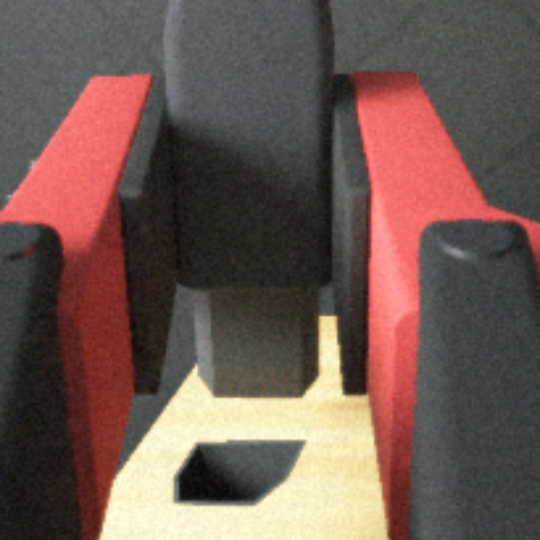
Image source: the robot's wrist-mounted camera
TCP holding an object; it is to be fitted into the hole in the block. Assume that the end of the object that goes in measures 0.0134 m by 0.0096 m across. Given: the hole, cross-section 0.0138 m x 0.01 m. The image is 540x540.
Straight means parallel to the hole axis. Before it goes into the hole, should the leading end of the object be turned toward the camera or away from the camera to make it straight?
toward
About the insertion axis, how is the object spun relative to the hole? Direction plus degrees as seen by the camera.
CCW 20°
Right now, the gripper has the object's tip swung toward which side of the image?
Left
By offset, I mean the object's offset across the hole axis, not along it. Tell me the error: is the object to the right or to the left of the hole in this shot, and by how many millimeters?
To the right, 6.7 millimeters
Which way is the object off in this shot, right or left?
It's off to the right.
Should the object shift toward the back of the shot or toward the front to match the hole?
Toward the back
